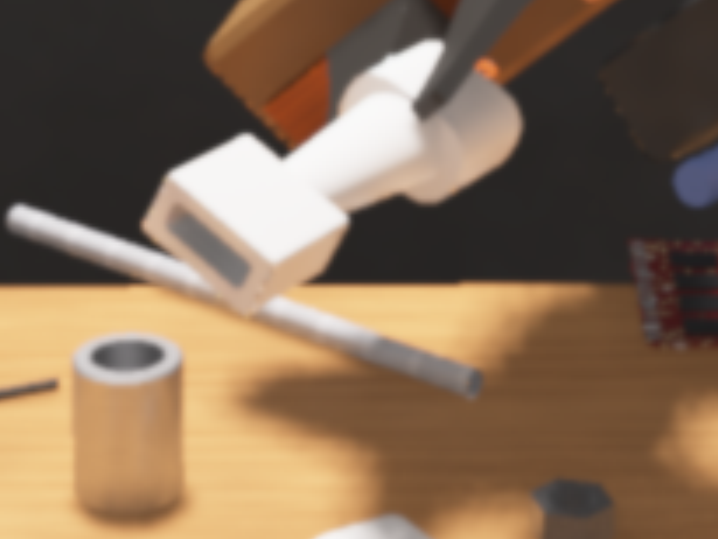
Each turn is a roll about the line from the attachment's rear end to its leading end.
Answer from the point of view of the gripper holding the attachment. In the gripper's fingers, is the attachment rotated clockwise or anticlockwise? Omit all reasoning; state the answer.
clockwise
